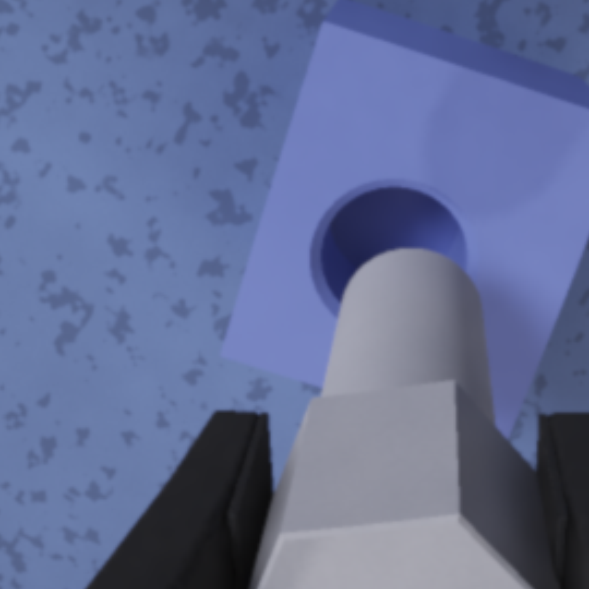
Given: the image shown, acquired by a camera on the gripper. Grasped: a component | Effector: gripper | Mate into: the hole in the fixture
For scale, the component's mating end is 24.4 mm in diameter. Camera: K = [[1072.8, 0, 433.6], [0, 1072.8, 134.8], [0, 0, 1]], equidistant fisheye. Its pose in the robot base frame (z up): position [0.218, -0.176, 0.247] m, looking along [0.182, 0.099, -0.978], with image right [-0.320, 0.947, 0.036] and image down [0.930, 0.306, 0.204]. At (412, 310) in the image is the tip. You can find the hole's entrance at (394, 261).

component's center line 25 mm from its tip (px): (408, 372)
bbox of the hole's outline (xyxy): [320, 189, 468, 329]
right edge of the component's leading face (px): (470, 310)
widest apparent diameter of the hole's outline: 148 px
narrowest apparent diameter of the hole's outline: 139 px
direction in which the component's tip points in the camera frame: [0.00, -0.22, 0.98]
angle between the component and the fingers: 0.0°
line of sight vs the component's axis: 22.1°
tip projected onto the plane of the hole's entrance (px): (410, 283)
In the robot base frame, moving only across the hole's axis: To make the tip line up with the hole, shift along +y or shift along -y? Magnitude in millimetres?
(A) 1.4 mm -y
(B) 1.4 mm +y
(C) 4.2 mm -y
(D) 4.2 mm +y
C
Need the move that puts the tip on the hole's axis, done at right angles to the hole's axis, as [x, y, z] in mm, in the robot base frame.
[-3.2, -4.2, 0.0]
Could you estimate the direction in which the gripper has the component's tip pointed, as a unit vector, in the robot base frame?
[-0.03, 0.03, -1.00]
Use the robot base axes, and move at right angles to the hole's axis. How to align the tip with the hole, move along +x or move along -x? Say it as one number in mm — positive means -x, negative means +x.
+3.2
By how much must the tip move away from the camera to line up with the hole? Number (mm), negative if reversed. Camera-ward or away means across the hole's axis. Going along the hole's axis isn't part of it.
-4.4
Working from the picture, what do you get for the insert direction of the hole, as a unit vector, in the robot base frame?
[0.00, 0.00, -1.00]
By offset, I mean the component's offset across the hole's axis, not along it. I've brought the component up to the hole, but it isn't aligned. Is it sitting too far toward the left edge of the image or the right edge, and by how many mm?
The right edge, 3.0 mm
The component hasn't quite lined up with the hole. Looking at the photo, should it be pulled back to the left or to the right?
It should be pulled back to the left.
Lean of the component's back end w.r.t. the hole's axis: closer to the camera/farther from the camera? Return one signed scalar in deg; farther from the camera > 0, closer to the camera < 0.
+0.9
